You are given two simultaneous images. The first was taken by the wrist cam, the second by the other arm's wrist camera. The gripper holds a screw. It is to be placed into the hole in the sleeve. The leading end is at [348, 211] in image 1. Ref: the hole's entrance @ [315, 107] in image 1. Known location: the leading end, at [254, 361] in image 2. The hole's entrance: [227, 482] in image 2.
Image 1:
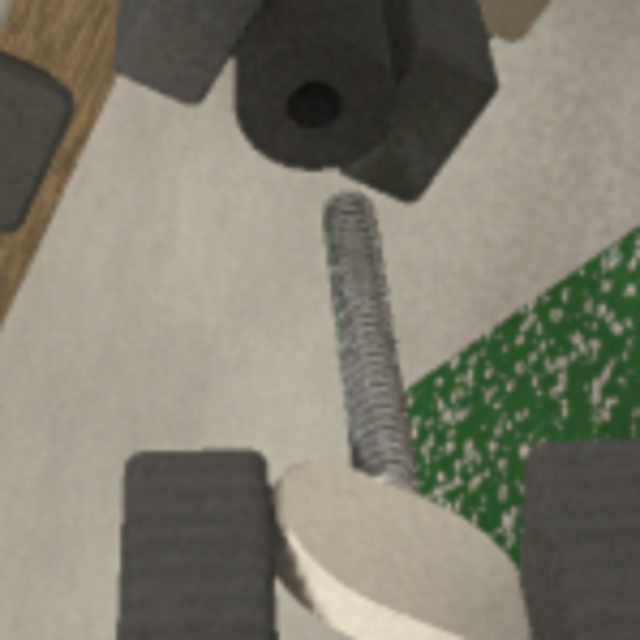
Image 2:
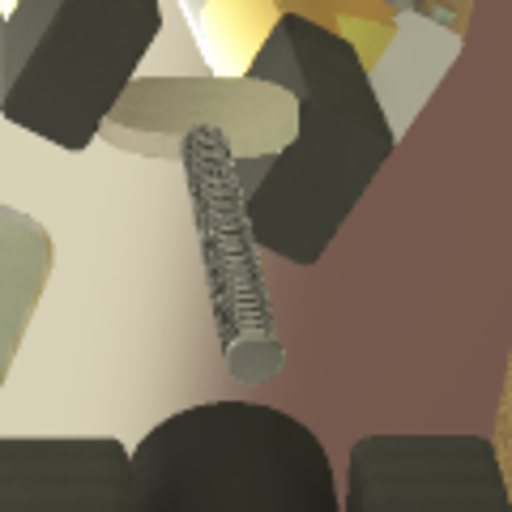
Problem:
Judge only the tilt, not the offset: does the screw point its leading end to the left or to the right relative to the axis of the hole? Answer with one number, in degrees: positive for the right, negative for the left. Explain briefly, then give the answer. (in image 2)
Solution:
Leading end at [254, 361]
30 mm back along its center line: [207, 162]
If it were straight, that would be at [221, 137]
The difference has a component of 16.5 px to the left
At about 12.81 px/mm, that's 16.5 / 12.81 = 1.3 mm
Its back end leans asin(1.3 / 30) = 2° that way, so its leading end points to the right
Final answer: 2

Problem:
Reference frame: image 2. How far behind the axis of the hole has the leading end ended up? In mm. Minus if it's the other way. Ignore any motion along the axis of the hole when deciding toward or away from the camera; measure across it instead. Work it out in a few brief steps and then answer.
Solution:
Image 2: leading end at [254, 361], hole at [227, 482]
Image 1: leading end at [348, 211], hole at [315, 107]
Let g be the gap along the axis, d the offset away from image 2's camera, and s the offset to the right in image 2
s ≈ 2.7 mm
In image 2 it looks 7.4 mm out along the axis: 0.63 g - 0.78 d + 0.01 s = 7.4
In image 1 it looks 1.7 mm across the axis (right is positive): 0.67 d + 0.74 s = 1.7
Solving: g = 11.2 mm, d = -0.4 mm
Final answer: -0.4

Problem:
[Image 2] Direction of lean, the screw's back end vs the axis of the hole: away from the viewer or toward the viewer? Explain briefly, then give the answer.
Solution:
Leading end at [254, 361]
30 mm back along its center line: [207, 162]
If it were straight, that would be at [221, 137]
The difference has a component of 22.7 px away from the viewer
At about 11.11 px/mm, that's 22.7 / 11.11 = 2.0 mm
Its back end leans asin(2.0 / 30) = 4° that way, so its leading end points toward the viewer
Final answer: away

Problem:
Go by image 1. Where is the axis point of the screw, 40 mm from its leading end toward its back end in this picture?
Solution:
[399, 580]

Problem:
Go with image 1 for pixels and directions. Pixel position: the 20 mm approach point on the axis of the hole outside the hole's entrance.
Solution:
[329, 262]

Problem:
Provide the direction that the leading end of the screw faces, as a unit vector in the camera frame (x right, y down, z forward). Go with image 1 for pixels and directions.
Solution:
[0.00, -0.46, 0.89]

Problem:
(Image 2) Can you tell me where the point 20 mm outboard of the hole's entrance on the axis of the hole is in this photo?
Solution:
[205, 297]

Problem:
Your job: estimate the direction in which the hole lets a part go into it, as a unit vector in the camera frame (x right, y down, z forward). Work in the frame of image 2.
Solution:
[-0.01, 0.46, -0.89]

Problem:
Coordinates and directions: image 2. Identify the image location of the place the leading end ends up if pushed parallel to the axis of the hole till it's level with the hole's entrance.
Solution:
[270, 472]

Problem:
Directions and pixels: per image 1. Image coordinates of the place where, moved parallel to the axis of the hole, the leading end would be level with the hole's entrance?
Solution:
[339, 127]

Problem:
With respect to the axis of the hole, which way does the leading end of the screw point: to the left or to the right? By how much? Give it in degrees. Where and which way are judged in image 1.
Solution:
left, 1°
